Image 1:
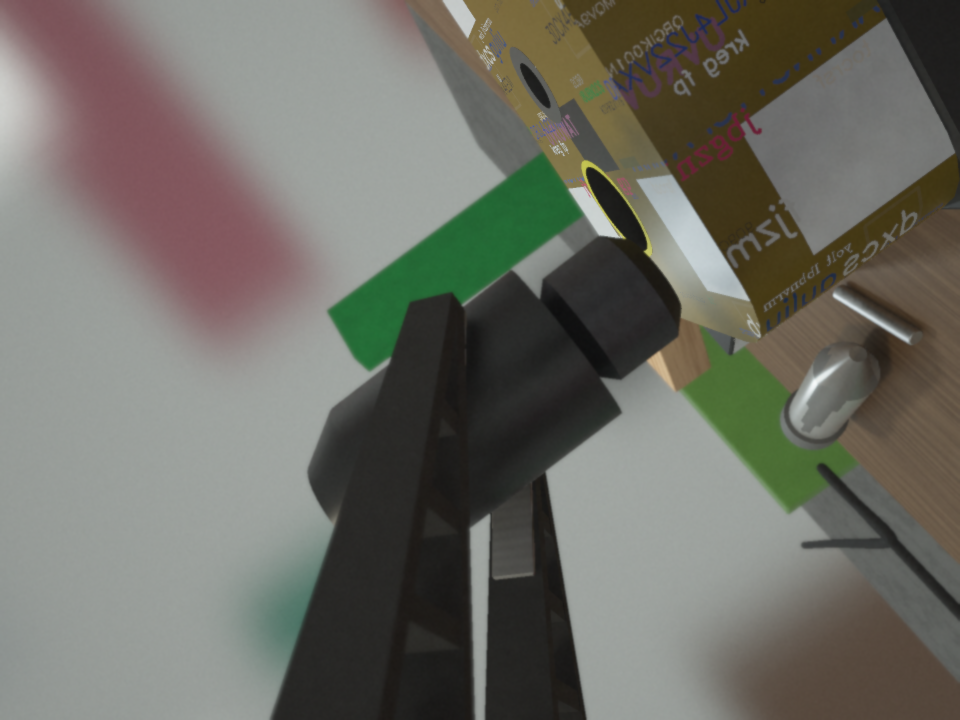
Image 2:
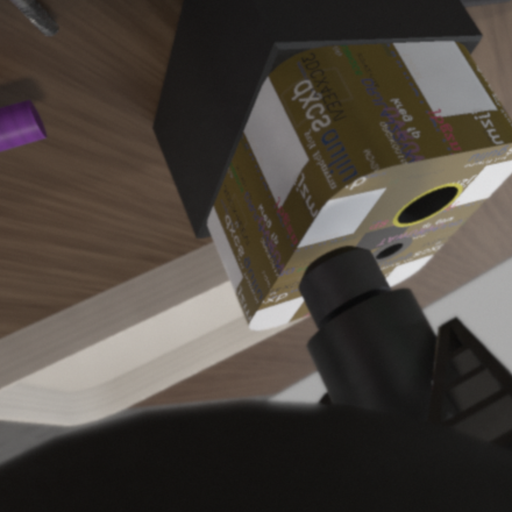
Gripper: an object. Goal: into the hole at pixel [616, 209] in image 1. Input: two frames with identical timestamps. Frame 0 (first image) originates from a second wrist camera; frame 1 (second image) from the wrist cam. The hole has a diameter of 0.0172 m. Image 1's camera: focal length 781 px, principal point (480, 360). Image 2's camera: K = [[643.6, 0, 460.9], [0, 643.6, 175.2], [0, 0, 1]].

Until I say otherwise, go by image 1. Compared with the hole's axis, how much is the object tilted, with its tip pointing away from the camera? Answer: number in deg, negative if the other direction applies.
-1
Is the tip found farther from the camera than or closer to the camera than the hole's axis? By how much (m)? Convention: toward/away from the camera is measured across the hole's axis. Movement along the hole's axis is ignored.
closer, 0.0322 m
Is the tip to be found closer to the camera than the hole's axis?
yes
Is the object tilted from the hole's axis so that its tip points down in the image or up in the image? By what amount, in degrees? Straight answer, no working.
up, 1°
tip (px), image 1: (652, 274)
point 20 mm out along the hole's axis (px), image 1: (520, 279)
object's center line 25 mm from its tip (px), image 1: (498, 392)
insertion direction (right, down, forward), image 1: [0.81, -0.59, -0.02]
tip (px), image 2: (330, 261)
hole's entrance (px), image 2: (428, 205)
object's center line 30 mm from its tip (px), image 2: (397, 392)
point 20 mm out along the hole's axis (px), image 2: (466, 274)
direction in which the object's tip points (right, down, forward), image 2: [-0.50, -0.80, 0.34]
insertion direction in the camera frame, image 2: [-0.47, -0.82, 0.33]
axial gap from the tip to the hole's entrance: 0.0086 m
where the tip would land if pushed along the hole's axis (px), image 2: (314, 226)
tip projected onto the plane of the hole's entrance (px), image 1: (707, 235)
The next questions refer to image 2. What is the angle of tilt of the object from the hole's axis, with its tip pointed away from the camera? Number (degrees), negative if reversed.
1
